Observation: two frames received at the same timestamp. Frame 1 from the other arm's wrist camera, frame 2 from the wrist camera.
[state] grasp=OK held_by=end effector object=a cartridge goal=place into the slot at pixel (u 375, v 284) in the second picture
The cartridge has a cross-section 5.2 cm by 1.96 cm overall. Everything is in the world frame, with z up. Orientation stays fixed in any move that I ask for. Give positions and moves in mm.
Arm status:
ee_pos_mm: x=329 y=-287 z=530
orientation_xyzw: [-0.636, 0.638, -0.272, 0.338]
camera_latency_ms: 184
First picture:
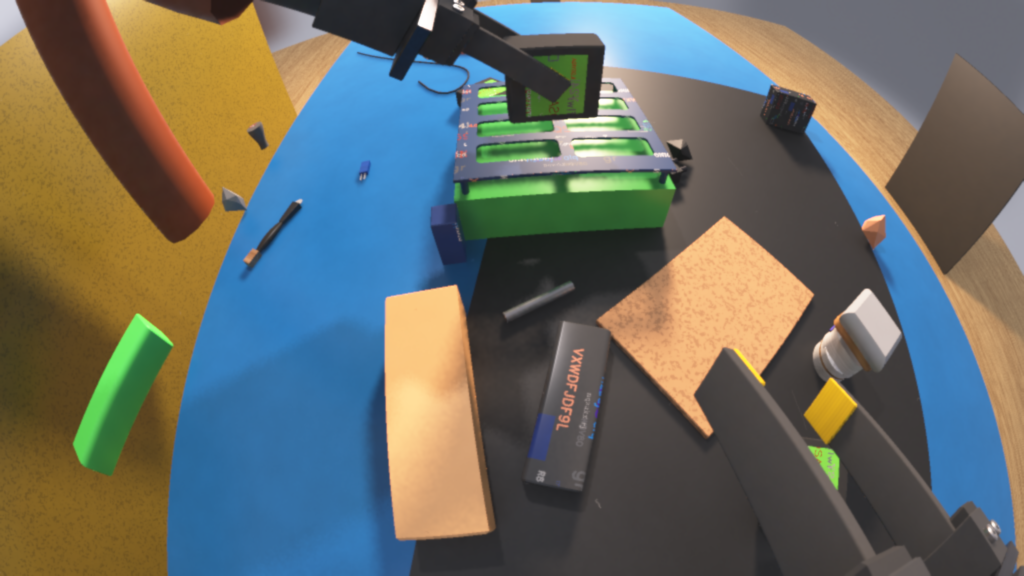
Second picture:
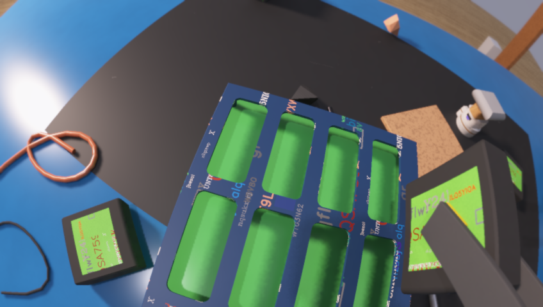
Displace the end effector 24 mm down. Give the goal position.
x=329 y=-287 z=506
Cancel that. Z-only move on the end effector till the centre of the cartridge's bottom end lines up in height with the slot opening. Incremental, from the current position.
x=0 y=0 z=-29
